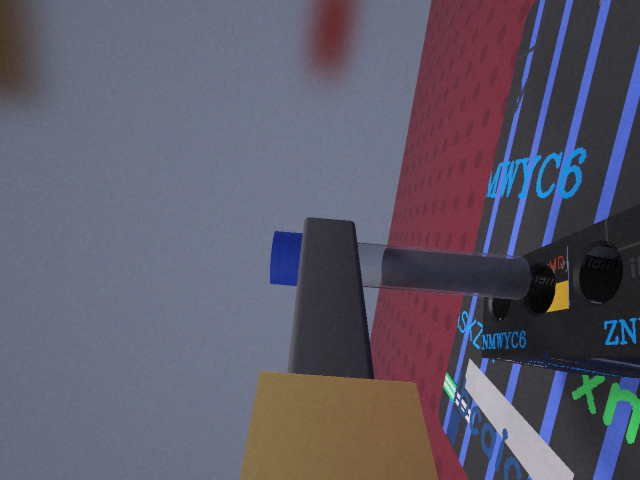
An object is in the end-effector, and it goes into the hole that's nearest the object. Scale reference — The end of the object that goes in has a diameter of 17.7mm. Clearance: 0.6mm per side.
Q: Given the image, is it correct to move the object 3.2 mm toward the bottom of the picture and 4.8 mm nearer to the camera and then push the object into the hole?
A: Not yet. Swing the object's rear end 5° toward the top of the picture, pivoting on its tip. Then make that move, and slide it straight in.
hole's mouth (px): (538, 289)
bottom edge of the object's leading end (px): (519, 297)
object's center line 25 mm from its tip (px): (460, 272)
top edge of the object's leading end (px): (522, 258)
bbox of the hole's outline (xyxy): [524, 265, 553, 313]
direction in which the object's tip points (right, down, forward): [1.00, 0.08, 0.03]
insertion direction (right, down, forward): [0.98, 0.17, 0.01]
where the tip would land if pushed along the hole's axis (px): (532, 280)
